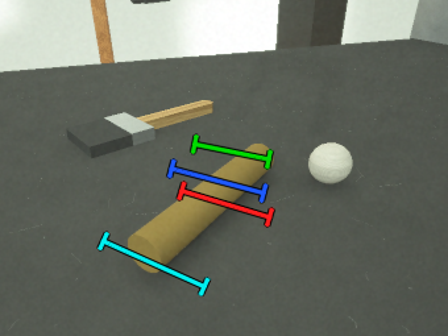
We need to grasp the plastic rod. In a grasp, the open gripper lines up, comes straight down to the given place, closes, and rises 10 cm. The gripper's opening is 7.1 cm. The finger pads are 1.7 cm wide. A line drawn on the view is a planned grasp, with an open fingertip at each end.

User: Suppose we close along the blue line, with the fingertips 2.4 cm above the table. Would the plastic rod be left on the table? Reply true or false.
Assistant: true
